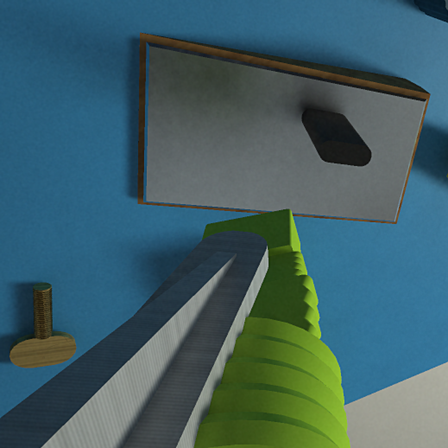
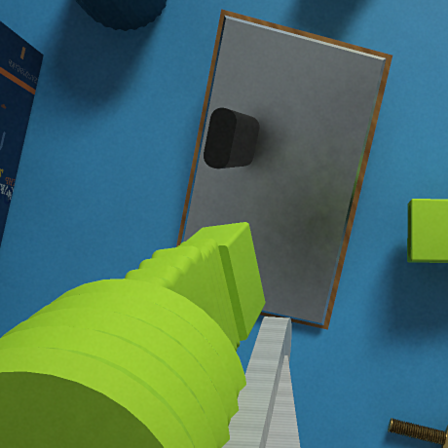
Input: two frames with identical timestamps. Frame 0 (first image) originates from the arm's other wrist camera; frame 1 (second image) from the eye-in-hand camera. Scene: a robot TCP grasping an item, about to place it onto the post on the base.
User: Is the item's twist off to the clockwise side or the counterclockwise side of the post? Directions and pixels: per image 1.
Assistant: counterclockwise
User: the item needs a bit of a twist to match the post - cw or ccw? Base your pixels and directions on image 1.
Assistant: cw
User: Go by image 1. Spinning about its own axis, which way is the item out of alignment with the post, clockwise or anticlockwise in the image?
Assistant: It's out anticlockwise.
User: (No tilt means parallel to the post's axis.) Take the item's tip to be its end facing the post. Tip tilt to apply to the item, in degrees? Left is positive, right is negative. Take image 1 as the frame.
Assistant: +7°
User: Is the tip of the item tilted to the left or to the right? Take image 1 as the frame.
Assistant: The tip is tilted to the right.
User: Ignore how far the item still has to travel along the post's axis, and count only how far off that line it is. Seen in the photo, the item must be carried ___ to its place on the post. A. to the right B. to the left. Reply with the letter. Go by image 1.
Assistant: A
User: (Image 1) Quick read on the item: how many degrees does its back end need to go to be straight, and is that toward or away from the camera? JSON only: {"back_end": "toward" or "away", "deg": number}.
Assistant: {"back_end": "away", "deg": 3}
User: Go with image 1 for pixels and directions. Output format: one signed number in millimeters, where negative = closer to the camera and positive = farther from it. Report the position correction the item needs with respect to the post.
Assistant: -1
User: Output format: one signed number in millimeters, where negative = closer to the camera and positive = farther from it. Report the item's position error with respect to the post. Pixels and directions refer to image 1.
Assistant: 1
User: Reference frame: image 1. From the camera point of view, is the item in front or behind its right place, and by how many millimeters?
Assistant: Behind, 1 mm
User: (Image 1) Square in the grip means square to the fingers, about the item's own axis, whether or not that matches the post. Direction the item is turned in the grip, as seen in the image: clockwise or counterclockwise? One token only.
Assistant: counterclockwise
